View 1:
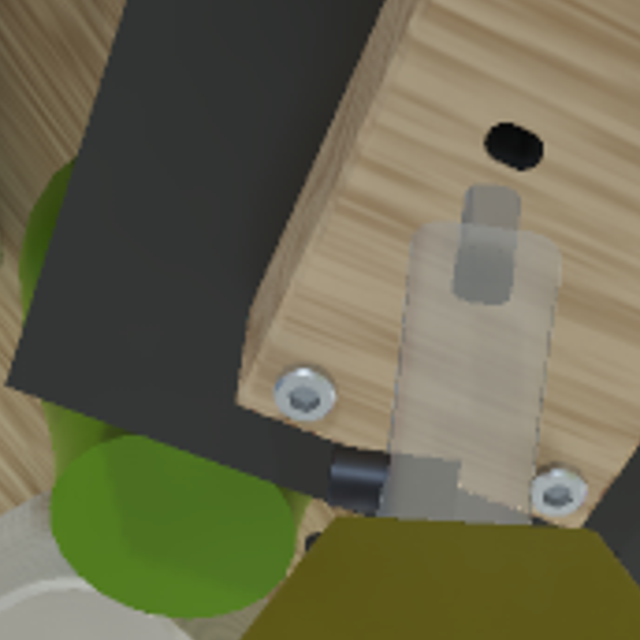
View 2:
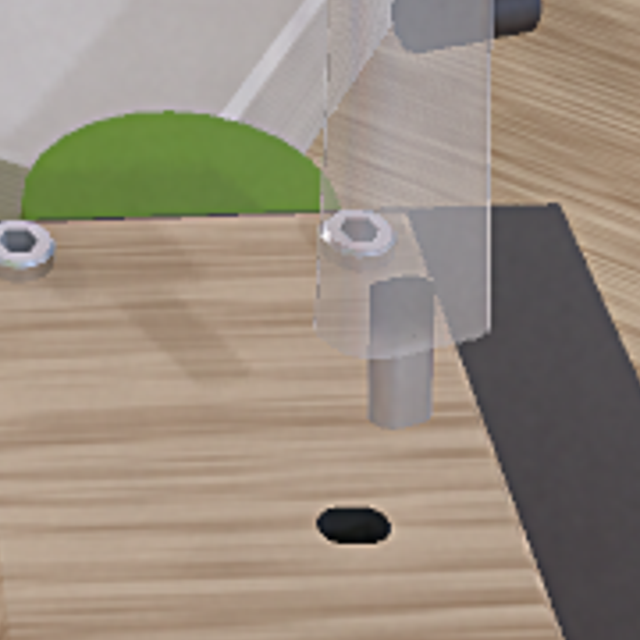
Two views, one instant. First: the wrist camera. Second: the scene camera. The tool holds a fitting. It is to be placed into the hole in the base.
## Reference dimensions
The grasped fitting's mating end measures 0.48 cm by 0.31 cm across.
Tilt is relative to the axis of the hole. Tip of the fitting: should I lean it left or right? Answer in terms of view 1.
Left.
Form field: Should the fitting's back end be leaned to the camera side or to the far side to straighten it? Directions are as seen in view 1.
The back end should be leaned 13.4° to the camera side.
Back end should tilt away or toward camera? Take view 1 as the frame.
toward
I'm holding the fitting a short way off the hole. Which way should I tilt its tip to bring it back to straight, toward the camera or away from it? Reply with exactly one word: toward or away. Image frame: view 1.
away
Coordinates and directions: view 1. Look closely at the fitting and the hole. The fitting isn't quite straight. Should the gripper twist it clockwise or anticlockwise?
clockwise
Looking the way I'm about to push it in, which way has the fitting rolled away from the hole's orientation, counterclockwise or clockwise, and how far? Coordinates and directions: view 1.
Counterclockwise, 20.9°.
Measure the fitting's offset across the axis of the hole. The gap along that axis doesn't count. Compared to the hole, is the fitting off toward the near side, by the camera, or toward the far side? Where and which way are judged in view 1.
Toward the near side, 1.2 mm.
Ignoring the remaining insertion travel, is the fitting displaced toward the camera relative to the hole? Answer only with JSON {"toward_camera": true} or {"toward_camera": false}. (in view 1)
{"toward_camera": true}
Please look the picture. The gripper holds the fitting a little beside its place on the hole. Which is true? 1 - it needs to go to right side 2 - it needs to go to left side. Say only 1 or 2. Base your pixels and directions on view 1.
1
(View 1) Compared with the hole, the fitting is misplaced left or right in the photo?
Left
